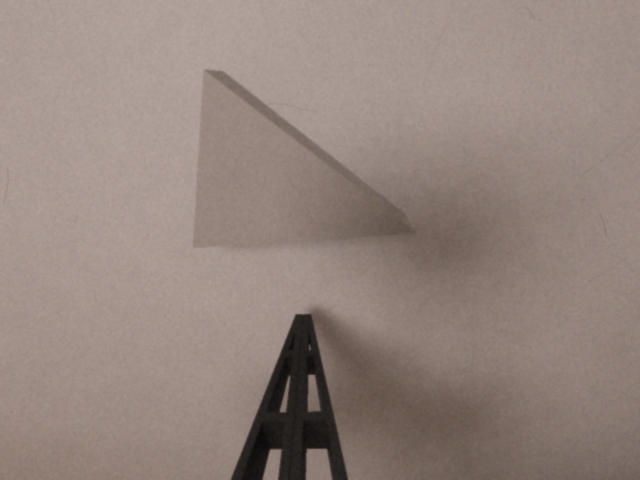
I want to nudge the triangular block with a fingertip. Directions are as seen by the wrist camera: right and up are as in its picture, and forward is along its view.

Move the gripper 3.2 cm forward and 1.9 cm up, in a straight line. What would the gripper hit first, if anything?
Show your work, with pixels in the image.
Path of the gripper's tip: [303, 318] to [306, 270]
Height above the table: 1.2 cm to -2.4 cm
After 1.3 cm, a finger hits the table at [304, 294].
Answer: The table

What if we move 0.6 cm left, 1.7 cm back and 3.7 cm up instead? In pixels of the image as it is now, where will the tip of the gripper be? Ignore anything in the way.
[287, 239]

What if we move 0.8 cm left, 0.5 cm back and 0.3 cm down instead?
[285, 329]

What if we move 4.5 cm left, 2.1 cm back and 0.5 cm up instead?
[186, 323]
